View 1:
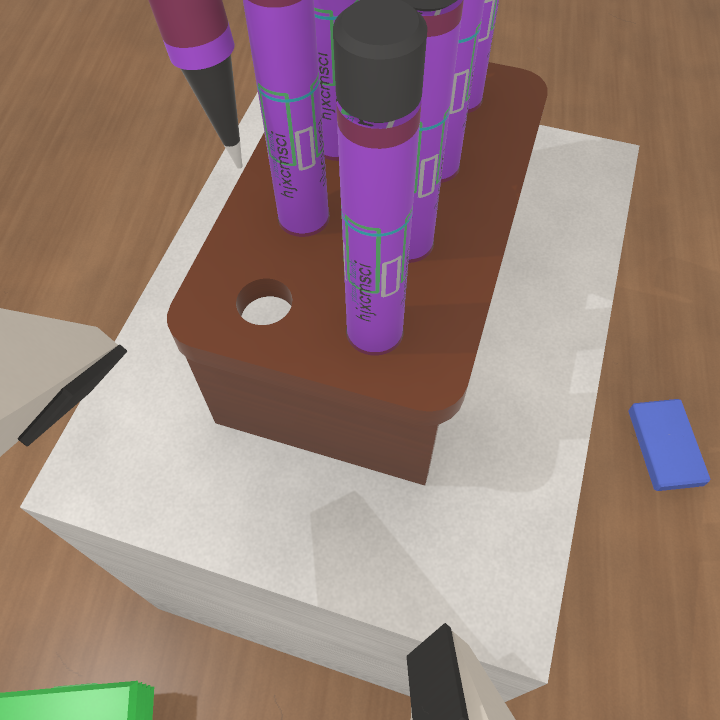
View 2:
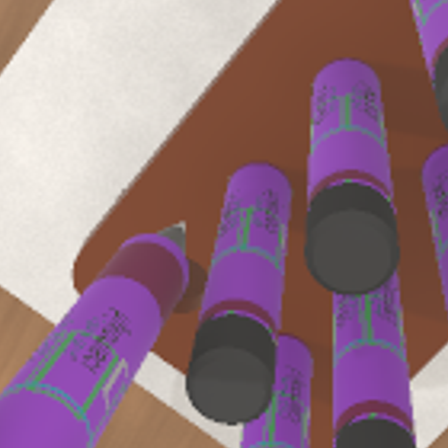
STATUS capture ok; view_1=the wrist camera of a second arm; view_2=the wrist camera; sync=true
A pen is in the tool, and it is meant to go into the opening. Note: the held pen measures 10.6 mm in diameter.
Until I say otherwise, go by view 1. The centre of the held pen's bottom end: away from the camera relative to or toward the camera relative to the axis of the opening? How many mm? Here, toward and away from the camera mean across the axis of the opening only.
19.0 mm away
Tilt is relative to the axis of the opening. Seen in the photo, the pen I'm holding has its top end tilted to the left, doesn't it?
Yes
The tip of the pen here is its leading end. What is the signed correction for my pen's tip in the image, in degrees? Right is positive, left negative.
-4.8°
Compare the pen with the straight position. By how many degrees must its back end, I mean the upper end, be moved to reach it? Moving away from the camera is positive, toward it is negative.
-6.9°
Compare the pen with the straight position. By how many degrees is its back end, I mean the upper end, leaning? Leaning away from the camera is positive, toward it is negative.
+6.9°
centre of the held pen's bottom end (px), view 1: [239, 166]
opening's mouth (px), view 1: [264, 301]
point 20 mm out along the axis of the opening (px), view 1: [249, 234]
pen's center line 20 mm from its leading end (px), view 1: [208, 70]
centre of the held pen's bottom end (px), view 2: [182, 225]
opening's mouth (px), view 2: [179, 285]
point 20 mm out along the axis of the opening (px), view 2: [164, 340]
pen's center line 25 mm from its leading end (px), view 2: [148, 274]
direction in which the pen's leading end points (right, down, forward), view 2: [0.21, -0.24, 0.95]
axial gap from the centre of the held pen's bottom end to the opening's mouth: 17.2 mm
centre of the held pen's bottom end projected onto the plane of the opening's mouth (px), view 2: [194, 185]
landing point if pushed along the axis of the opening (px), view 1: [252, 227]
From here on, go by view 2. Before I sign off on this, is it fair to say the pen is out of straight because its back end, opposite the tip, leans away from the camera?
No
